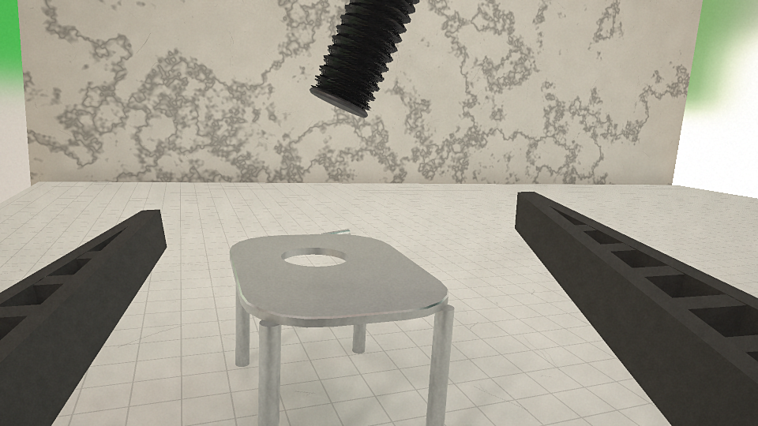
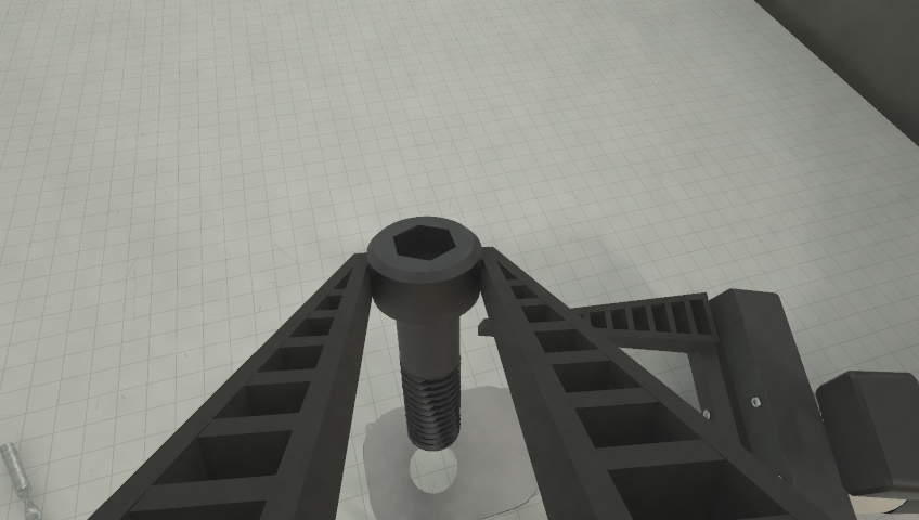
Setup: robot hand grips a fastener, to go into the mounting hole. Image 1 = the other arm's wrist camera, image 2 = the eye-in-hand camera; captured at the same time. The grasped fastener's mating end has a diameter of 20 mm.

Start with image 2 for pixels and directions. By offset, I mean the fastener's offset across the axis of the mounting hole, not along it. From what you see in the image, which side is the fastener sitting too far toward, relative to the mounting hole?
The left
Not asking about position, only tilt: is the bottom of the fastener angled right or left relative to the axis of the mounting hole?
right
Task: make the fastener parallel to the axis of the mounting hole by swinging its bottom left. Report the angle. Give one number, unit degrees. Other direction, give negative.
4
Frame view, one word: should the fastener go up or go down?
down
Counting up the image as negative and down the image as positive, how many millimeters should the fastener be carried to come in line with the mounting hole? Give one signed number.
+5.2 mm
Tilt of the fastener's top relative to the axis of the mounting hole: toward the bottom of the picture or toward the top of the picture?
up
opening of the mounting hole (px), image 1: [315, 256]
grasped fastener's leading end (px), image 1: [337, 105]
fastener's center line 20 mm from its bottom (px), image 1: [364, 44]
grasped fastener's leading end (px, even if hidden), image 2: [434, 428]
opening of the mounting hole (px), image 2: [433, 466]
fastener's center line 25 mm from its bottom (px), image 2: [431, 384]
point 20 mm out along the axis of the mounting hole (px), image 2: [434, 458]
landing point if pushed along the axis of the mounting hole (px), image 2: [431, 454]
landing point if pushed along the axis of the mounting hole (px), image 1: [331, 256]
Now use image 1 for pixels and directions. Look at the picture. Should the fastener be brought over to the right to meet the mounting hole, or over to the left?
left
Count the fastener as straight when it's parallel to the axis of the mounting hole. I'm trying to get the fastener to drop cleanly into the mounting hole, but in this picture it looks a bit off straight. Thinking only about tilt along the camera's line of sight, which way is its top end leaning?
Away from the camera
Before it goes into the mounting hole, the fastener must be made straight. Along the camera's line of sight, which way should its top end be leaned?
Toward the camera
